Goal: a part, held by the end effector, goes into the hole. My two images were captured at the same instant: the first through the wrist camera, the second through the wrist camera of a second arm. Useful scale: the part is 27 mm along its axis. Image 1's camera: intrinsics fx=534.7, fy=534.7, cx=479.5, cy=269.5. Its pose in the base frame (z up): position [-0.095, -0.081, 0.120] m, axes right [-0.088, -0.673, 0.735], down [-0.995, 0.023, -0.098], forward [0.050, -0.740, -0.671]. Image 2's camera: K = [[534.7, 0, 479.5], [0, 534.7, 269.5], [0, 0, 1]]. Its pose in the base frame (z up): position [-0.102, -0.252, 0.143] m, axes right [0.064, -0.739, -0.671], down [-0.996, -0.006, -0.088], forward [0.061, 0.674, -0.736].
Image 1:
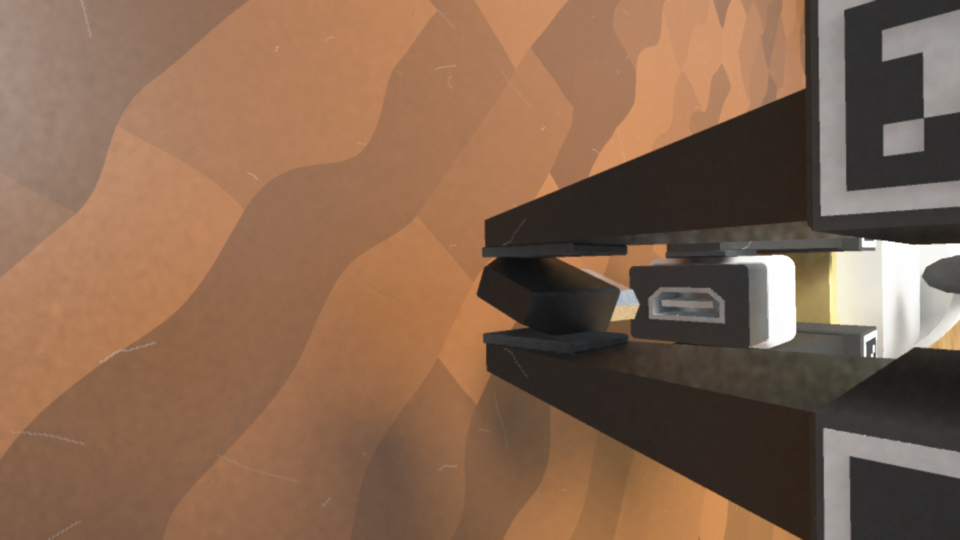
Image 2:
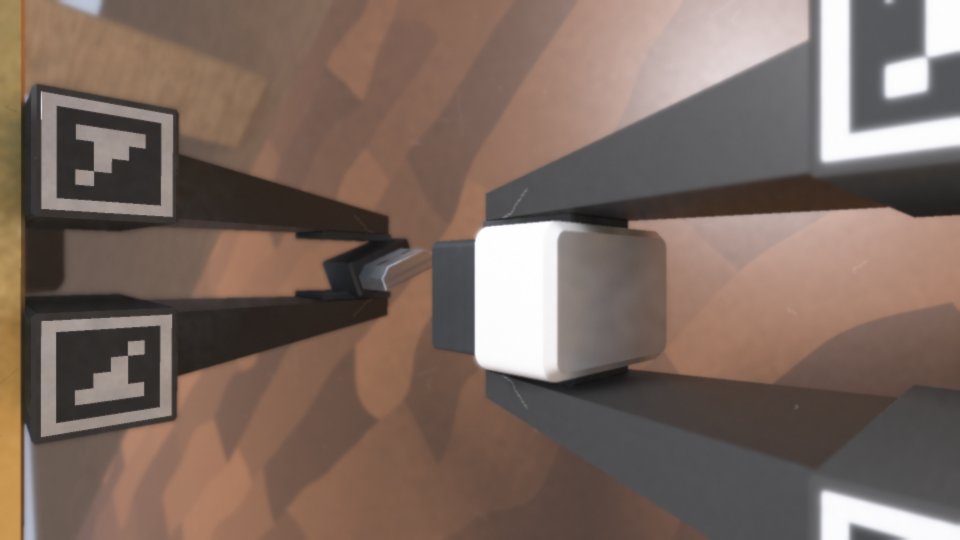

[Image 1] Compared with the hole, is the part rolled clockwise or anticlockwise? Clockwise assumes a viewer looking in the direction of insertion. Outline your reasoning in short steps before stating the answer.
Across its tip, its midline runs from (602, 302) to (610, 279)
Matched to the hole, that would run from (606, 303) to (606, 278)
So it's rolled about 22° clockwise
=> Clockwise

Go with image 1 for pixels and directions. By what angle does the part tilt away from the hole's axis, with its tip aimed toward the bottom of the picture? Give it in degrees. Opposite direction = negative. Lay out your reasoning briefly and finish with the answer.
Tip at (606, 290)
20 mm back along its center line: (534, 293)
If it were straight, that would be at (534, 297)
The difference has a component of 4.7 px toward the top of the picture
At about 6.46 px/mm, that's 4.7 / 6.46 = 0.7 mm
Its back end leans asin(0.7 / 20) = 2° that way, so its tip points toward the bottom of the picture
=> 2

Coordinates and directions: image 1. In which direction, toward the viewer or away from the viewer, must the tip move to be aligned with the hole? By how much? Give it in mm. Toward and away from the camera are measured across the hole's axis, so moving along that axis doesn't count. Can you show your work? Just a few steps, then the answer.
Image 1: tip at (606, 290), hole at (684, 304)
Image 2: tip at (409, 267), hole at (493, 292)
Let g be the gap along the axis, d the offset away from image 1's camera, and s the offset downward in image 1
s ≈ -4.6 mm
In image 1 it looks 12.5 mm out along the axis: 0.44 g + 0.9 d + 0.04 s = 12.5
In image 2 it looks 17.3 mm out along the axis: 0.71 g - 0.7 d + 0.06 s = 17.3
Solving: g = 26.1 mm, d = 1.3 mm
=> Toward, 1.3 mm

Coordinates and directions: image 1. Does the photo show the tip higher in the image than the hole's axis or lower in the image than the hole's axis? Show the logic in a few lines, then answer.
Tip at (606, 290), hole at (684, 304)
Gap along the axis ≈ 26.2 mm
Pushed straight in, it lands at (675, 283)
Its miss has a component of 21.5 px toward the top of the picture
Scale that way ≈ 4.71 px/mm
Offset = 21.5 / 4.71 = 4.6 mm
=> Higher
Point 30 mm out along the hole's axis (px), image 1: (605, 317)
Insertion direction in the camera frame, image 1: [0.72, -0.03, 0.69]
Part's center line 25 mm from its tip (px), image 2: (348, 264)
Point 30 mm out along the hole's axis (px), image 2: (391, 288)
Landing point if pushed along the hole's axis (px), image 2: (501, 267)

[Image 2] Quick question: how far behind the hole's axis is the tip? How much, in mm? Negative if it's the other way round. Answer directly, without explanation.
1.9

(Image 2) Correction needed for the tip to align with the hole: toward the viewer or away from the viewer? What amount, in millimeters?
Toward, 1.9 mm
